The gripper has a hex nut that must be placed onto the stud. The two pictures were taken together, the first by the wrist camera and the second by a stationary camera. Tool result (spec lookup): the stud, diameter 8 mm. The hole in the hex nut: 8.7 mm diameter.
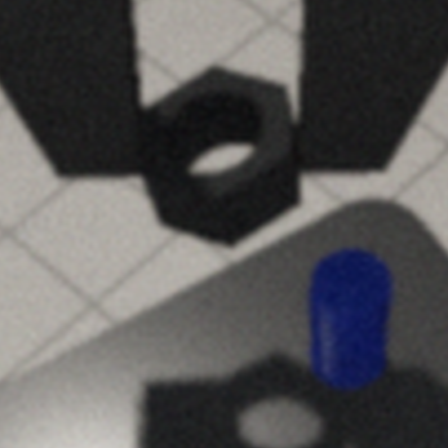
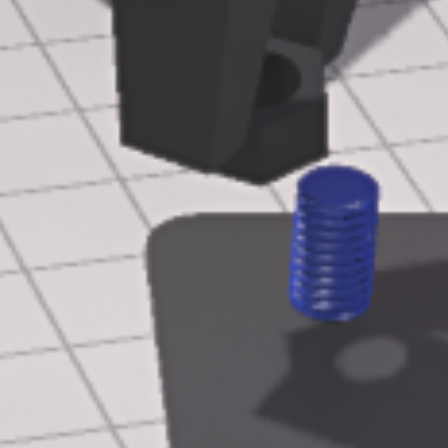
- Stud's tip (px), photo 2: (338, 184)

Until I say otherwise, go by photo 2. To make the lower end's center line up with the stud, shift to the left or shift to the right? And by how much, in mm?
Right, 8 mm

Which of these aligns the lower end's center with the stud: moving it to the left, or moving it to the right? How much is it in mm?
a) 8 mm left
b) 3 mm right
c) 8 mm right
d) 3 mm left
c

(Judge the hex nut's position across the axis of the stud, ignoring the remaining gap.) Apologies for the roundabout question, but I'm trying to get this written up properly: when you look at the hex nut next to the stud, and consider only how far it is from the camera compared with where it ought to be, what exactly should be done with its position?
Move it farther from the camera

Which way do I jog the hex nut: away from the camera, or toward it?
away
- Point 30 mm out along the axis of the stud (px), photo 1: (363, 27)
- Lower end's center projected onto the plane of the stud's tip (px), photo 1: (235, 250)
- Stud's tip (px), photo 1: (351, 280)
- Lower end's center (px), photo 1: (230, 184)
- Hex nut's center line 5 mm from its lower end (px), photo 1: (218, 145)

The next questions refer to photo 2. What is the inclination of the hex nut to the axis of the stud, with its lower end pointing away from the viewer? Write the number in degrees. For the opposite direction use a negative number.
+8

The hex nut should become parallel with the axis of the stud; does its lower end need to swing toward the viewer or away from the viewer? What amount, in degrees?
Toward, 8 degrees
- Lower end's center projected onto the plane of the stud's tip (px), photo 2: (249, 225)
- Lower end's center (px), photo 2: (255, 139)

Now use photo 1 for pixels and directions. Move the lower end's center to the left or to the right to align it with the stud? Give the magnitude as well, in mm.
Right, 11 mm

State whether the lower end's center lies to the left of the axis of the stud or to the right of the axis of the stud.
Left

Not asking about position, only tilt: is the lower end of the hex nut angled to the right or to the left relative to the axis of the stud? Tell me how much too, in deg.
Right, 9 degrees

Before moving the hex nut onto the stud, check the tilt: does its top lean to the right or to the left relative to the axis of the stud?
Left
